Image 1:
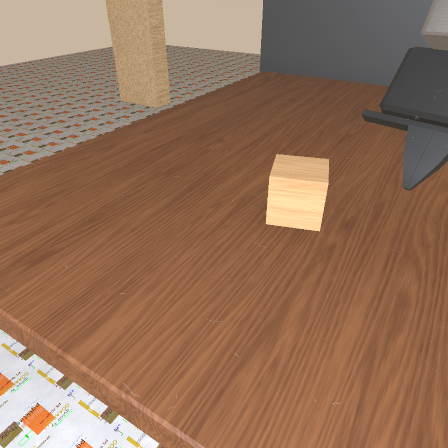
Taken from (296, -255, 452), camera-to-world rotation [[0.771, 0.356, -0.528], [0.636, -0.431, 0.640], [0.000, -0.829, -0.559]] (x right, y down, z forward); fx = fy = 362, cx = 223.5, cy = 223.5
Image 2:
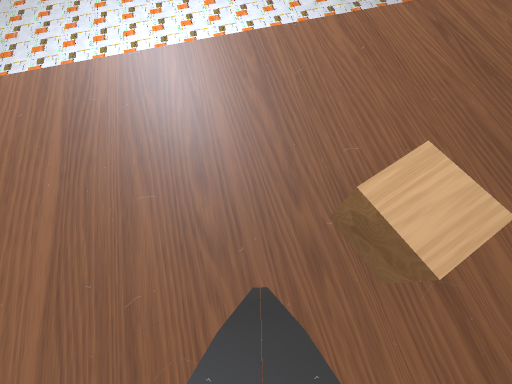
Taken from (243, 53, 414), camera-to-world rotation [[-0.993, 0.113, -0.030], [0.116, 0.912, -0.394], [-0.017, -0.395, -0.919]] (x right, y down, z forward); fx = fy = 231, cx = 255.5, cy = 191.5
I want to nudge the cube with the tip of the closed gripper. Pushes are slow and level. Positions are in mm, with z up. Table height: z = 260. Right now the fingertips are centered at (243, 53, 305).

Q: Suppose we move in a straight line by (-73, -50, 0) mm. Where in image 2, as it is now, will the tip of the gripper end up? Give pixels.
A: (386, 171)

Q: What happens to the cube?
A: It slides, and turns clockwise by about 30° (seen from above).

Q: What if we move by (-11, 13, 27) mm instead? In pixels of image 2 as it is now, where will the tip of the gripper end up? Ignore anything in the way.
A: (300, 331)

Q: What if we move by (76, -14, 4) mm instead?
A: (81, 276)

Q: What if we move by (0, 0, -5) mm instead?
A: (260, 290)

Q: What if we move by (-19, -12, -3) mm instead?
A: (297, 256)
